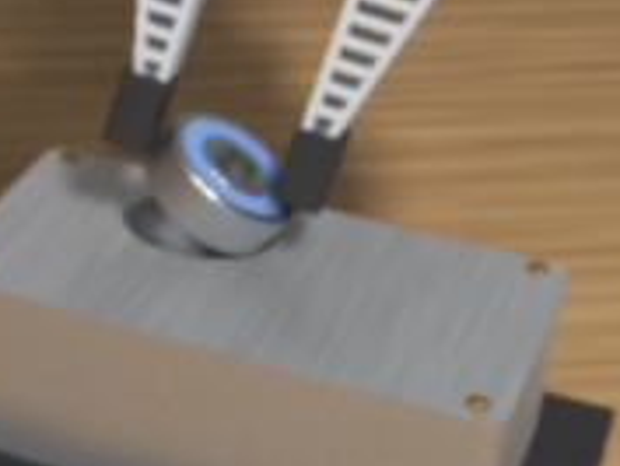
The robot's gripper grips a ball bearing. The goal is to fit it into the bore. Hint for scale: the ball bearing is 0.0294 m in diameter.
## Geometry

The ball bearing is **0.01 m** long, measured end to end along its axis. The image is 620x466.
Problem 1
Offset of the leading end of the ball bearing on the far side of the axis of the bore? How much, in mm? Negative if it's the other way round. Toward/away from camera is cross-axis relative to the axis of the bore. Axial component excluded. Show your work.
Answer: Lower end at [205, 197], bore at [198, 225]
Gap along the axis ≈ 7.8 mm
Pushed straight in, it lands at [200, 231]
Its miss has a component of 5.8 px to the near side
Scale that way ≈ 2.05 px/mm
Offset = 5.8 / 2.05 = 2.8 mm
=> -2.8
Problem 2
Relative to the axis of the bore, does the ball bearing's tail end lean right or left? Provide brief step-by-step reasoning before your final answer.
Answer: Lower end at [205, 197]
10 mm back along its center line: [235, 166]
If it were straight, that would be at [211, 152]
The difference has a component of 25.7 px right
At about 5.22 px/mm, that's 25.7 / 5.22 = 4.9 mm
Its tail end leans asin(4.9 / 10) = 29° that way, so its lower end points left
=> right
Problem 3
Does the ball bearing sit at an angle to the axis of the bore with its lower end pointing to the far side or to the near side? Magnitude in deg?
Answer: far side, 12°
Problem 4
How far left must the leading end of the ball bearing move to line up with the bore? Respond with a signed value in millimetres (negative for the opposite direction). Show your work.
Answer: Lower end at [205, 197], bore at [198, 225]
Gap along the axis ≈ 7.8 mm
Pushed straight in, it lands at [200, 231]
Its miss has a component of 2.3 px right
Scale that way ≈ 5.1 px/mm
Offset = 2.3 / 5.1 = 0.5 mm
=> 0.5
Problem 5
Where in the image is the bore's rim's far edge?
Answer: [203, 196]
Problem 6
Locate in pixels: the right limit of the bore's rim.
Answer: [274, 236]
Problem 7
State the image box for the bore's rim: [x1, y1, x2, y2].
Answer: [125, 194, 273, 258]
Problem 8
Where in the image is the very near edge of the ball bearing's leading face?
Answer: [192, 235]
